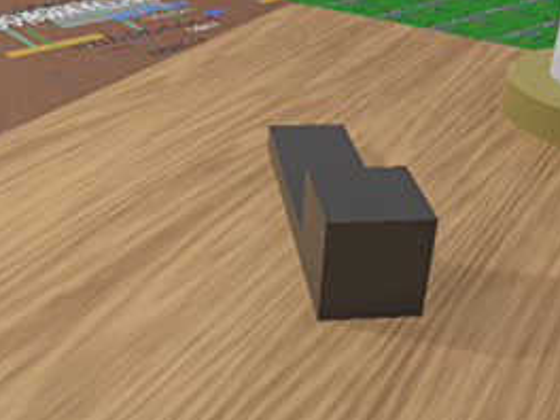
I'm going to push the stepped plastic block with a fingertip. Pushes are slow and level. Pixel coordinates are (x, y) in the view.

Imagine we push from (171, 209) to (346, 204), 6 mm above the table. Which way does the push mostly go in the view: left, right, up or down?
right

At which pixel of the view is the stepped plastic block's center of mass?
(343, 212)

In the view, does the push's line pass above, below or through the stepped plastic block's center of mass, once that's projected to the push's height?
Above it

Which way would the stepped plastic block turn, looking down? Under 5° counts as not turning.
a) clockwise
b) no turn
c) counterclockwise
a
